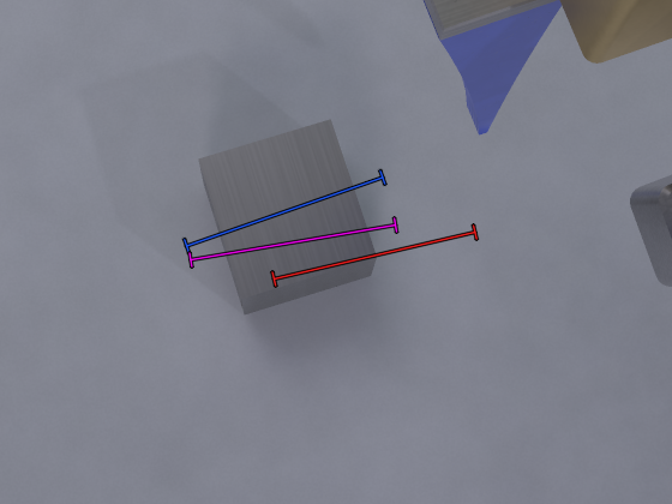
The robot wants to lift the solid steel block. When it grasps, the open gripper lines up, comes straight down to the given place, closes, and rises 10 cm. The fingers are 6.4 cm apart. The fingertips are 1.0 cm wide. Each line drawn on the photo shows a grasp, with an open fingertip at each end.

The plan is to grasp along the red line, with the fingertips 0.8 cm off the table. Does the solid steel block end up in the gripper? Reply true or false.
false
